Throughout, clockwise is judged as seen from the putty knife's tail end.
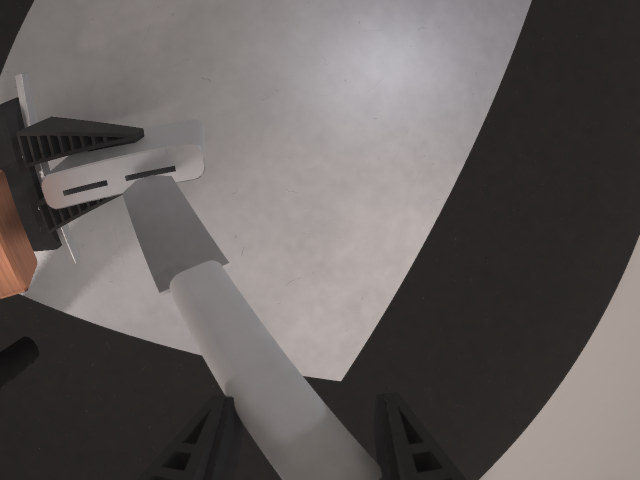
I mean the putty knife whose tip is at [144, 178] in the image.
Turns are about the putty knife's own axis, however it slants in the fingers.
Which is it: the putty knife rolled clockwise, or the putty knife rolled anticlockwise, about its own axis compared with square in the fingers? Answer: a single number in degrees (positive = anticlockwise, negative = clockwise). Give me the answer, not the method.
-8
